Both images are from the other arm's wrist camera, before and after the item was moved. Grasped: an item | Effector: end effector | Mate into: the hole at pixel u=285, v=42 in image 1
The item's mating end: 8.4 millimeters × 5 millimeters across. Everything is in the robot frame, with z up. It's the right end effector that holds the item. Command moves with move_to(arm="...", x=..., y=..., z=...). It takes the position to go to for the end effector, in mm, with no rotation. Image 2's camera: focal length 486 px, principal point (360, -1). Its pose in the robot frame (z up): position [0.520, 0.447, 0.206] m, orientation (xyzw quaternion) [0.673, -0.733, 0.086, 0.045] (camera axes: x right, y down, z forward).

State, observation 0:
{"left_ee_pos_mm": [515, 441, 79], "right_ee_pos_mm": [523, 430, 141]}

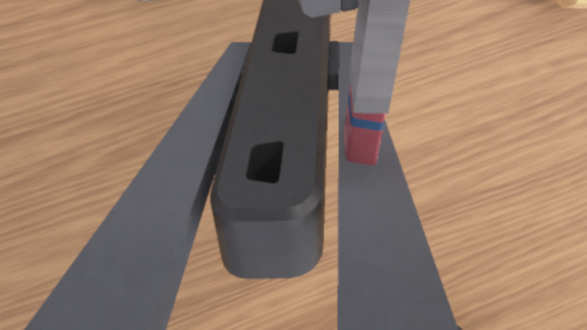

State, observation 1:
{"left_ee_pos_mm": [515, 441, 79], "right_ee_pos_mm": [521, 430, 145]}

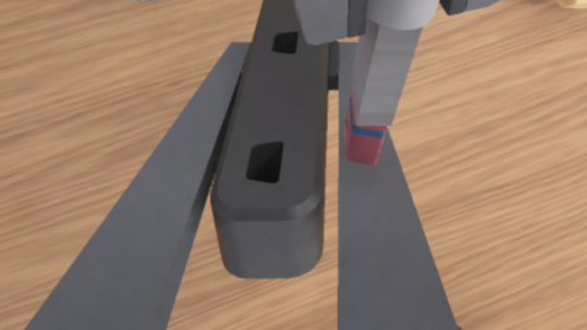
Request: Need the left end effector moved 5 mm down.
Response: move_to(arm="left", x=515, y=441, z=74)
